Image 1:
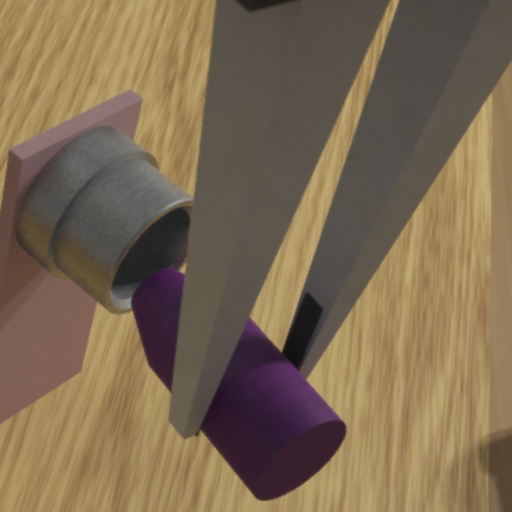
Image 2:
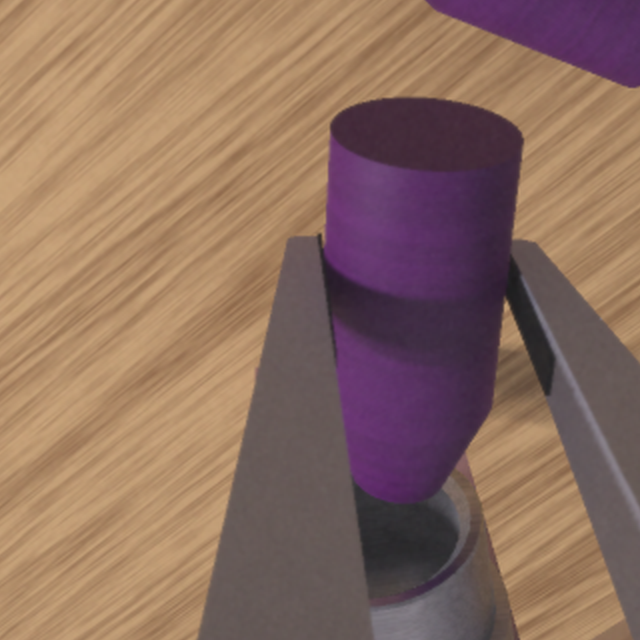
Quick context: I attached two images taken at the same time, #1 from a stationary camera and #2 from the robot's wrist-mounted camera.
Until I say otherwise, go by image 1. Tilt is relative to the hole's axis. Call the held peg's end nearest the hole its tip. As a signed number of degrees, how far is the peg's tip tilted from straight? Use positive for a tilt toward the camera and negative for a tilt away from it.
-7°

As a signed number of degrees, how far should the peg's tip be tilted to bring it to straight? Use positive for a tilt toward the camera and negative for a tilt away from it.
+7°

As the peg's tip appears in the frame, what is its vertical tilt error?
Tip tilted up

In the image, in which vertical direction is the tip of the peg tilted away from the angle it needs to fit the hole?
Up

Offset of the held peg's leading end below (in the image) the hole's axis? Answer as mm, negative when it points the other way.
+6

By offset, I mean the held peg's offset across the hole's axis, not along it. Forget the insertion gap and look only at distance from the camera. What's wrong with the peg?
Too close to the camera.

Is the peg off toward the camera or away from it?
toward
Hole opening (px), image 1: (156, 258)
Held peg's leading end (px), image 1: (154, 290)
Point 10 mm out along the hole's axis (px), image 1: (187, 283)
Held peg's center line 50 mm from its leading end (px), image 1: (291, 450)
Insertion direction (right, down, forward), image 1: [-0.68, -0.57, 0.47]
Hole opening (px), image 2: (366, 519)
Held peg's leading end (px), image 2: (397, 471)
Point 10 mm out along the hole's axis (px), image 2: (356, 464)
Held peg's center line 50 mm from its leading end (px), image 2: (424, 152)
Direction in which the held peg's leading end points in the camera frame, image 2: [-0.01, 0.92, 0.38]
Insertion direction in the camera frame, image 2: [0.19, 0.90, 0.38]
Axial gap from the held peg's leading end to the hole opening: 6 mm
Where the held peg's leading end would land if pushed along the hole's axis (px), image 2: (402, 501)
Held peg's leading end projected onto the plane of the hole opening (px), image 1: (137, 275)

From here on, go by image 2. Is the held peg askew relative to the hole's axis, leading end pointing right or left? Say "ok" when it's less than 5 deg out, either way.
Left
